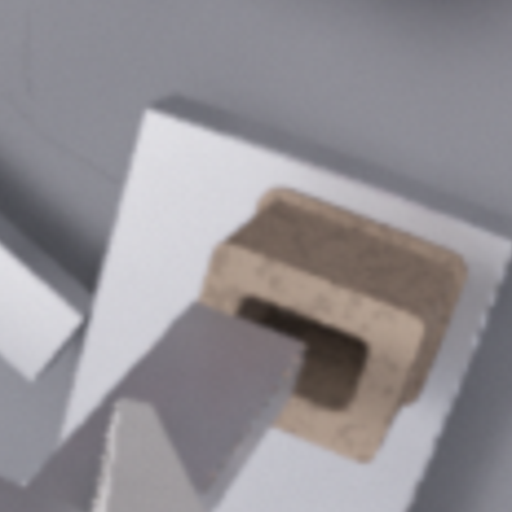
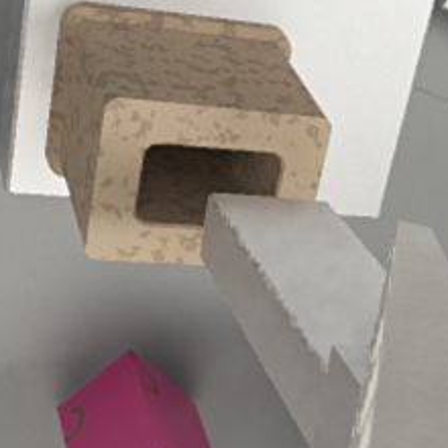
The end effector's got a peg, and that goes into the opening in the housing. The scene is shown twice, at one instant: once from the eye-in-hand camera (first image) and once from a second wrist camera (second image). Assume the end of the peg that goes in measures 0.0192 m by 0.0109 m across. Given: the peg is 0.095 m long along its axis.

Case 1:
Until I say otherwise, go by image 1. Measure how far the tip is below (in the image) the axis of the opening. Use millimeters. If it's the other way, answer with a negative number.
-3.1

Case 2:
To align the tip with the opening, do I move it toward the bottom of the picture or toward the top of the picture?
down

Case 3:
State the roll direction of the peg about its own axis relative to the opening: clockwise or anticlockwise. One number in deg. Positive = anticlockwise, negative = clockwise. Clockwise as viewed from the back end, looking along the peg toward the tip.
0

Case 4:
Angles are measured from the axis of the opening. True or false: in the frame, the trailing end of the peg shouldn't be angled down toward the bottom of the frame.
True
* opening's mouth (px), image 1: (294, 354)
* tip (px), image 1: (239, 351)
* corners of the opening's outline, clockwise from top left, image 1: (243, 292), (372, 343), (345, 417), (220, 366)
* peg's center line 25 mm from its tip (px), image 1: (180, 426)
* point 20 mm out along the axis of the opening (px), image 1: (259, 398)
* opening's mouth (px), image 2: (209, 188)
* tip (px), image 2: (265, 230)
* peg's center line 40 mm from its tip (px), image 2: (347, 347)
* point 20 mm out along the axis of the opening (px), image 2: (239, 252)
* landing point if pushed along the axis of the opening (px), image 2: (249, 199)
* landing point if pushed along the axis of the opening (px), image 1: (258, 331)

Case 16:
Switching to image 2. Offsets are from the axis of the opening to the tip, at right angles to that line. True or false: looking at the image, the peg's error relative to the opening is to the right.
True

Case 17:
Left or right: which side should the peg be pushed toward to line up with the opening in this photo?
left
